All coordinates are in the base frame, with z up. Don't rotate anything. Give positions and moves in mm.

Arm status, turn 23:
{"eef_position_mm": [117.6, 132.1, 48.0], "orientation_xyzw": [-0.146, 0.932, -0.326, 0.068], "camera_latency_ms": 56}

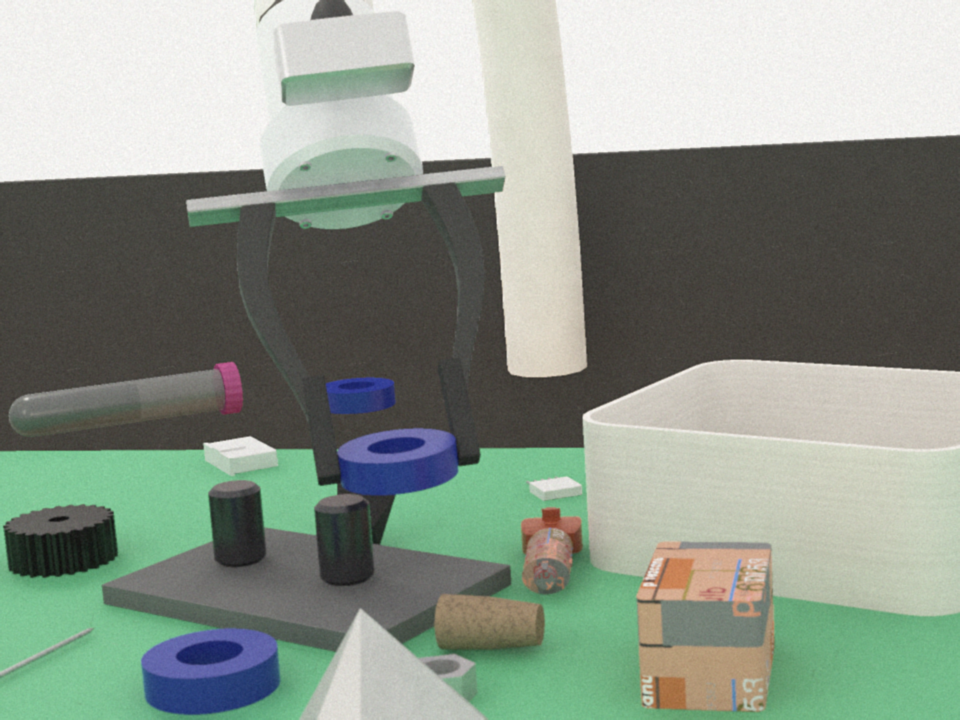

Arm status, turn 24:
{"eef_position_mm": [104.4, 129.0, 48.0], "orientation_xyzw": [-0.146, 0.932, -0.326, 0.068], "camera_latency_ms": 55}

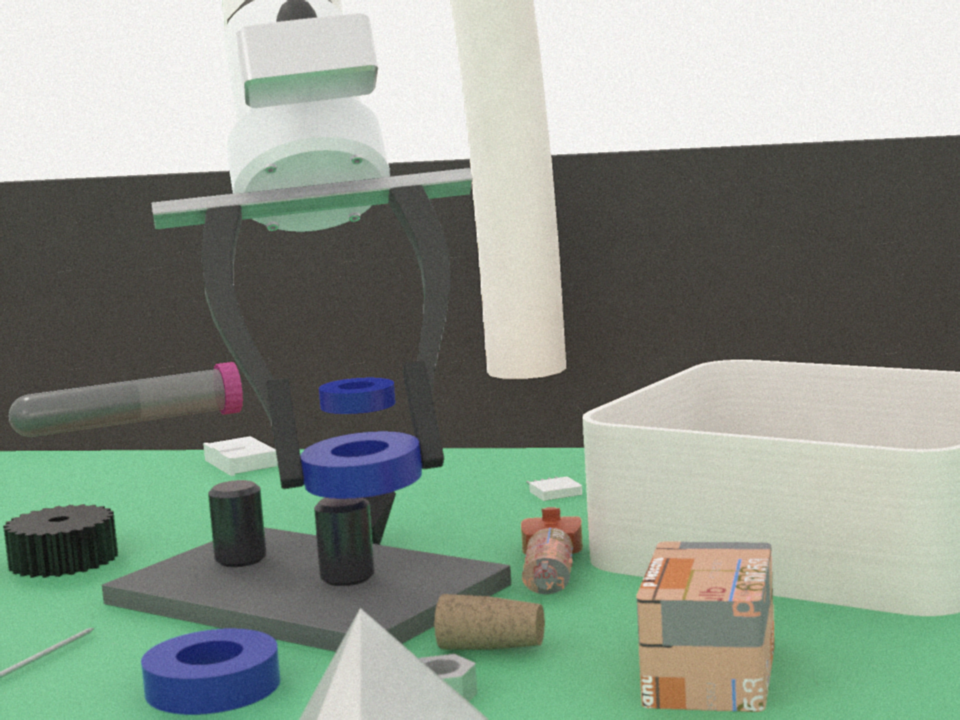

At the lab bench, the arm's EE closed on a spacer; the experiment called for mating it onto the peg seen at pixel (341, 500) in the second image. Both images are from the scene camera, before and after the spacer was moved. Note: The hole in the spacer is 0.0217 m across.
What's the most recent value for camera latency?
55 ms
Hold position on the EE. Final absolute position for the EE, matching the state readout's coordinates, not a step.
[104.4, 129.0, 48.0]
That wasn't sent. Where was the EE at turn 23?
[117.6, 132.1, 48.0]
